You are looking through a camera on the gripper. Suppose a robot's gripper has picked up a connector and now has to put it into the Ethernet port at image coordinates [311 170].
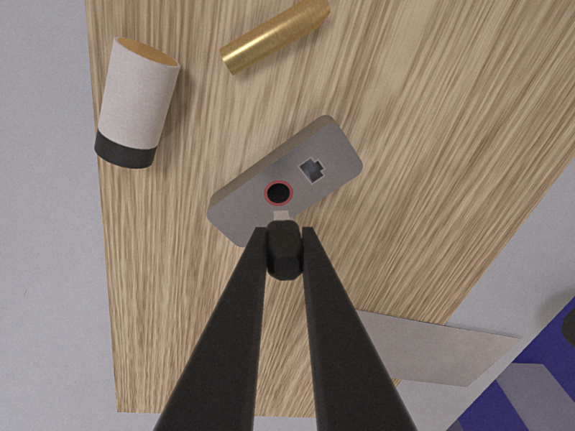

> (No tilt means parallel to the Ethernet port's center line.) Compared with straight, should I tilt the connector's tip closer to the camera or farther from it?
Closer to the camera.

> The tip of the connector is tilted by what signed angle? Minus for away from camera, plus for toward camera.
-10.5°

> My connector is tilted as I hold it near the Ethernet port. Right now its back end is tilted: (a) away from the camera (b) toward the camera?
b

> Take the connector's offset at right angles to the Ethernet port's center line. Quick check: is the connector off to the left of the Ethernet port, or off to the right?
It's off to the left.

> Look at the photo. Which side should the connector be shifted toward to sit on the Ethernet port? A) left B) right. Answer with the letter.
B

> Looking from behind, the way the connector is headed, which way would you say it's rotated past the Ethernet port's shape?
Clockwise.

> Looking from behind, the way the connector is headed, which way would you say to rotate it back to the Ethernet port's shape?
Counterclockwise.

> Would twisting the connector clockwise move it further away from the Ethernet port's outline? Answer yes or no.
Yes

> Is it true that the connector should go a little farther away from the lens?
No
